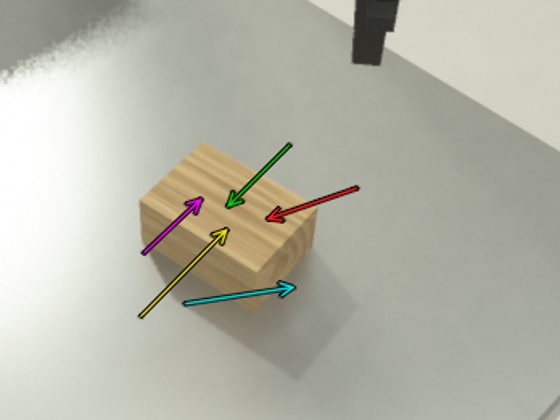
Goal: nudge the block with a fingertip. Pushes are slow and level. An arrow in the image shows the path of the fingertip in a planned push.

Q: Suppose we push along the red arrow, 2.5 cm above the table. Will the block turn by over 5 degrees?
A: Yes.
